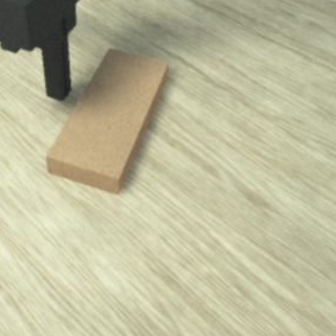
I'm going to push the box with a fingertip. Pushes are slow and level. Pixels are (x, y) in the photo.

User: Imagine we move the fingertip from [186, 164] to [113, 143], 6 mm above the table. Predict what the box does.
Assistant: It slides, and turns clockwise by about 20° (seen from above).
